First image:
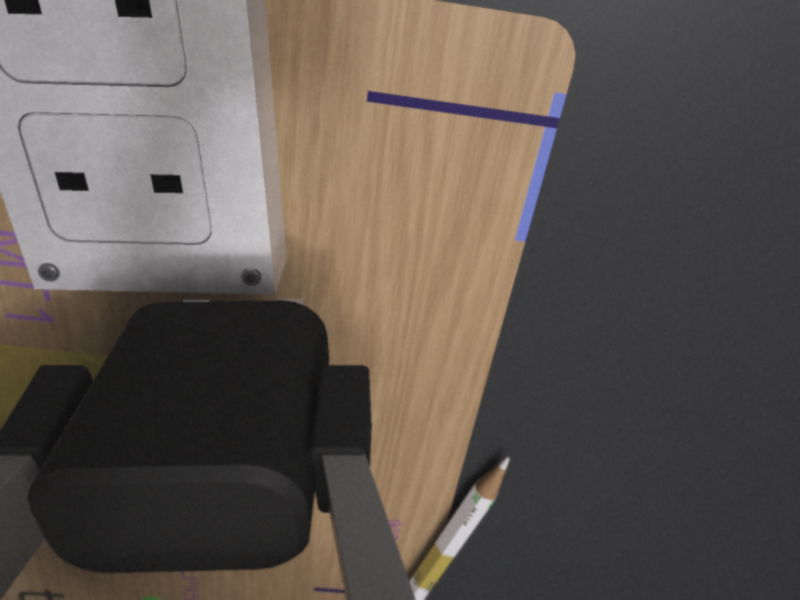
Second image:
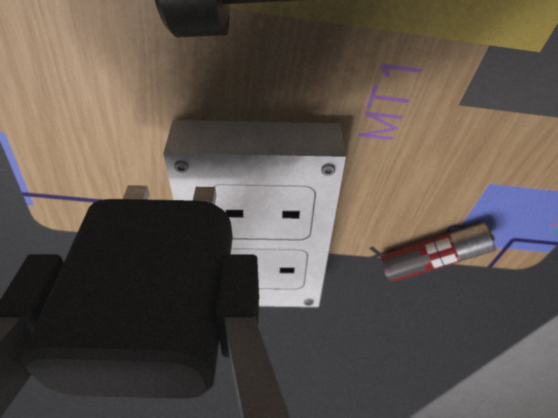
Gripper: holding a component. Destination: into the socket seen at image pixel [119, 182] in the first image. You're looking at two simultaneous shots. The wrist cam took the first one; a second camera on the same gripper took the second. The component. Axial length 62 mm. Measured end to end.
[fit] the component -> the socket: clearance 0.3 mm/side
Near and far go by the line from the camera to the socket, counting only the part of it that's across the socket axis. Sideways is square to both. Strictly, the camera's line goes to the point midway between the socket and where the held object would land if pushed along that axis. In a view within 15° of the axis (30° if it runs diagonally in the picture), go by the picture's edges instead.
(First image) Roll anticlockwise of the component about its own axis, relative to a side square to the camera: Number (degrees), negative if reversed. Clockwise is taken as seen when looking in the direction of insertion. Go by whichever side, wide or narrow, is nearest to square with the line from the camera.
22
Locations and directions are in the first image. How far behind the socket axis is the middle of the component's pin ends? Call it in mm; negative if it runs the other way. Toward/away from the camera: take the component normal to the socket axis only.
3.7
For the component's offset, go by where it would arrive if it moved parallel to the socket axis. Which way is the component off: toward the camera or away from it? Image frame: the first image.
Away from the camera, 3.7 mm.
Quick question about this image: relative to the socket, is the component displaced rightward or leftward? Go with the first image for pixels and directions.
It's displaced rightward.
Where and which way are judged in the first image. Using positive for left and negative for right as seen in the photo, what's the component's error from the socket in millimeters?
-38.3 mm
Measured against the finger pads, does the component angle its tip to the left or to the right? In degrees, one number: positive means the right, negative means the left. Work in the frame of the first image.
-2
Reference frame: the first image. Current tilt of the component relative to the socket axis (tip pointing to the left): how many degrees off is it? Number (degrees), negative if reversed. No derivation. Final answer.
1
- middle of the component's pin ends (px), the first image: (245, 305)
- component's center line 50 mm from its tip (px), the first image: (191, 468)
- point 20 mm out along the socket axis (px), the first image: (82, 220)
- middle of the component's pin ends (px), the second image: (172, 189)
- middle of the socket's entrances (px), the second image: (262, 214)
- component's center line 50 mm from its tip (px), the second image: (133, 330)
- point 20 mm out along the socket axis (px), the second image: (261, 255)
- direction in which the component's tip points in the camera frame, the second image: [0.03, -0.73, 0.68]
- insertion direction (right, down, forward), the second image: [0.00, -0.73, 0.68]
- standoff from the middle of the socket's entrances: 12.6 mm
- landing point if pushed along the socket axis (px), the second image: (179, 163)
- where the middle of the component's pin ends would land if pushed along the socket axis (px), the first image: (255, 278)
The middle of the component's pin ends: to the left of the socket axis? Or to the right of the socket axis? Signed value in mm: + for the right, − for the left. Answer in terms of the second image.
-32.6
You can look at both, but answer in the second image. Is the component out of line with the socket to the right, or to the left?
left
